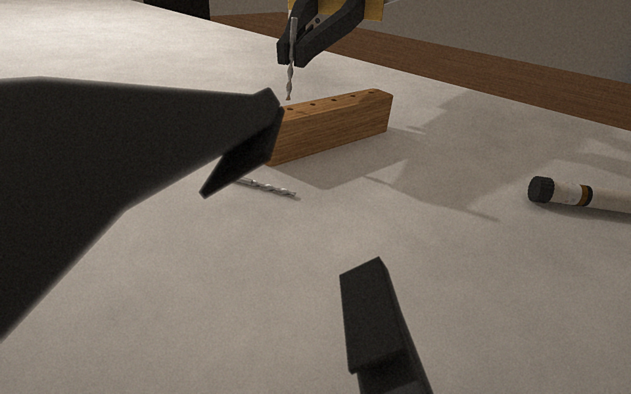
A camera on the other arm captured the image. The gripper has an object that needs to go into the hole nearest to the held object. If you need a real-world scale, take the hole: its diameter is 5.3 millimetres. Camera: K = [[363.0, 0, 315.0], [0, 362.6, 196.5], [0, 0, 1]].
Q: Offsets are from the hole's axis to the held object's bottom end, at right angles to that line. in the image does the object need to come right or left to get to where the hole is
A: right
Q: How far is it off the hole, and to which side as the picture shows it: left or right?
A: 2 mm to the left
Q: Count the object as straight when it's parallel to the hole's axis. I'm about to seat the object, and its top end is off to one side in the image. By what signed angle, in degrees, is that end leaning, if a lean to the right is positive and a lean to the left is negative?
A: 3°
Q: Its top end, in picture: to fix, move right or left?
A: left
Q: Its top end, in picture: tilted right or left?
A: right
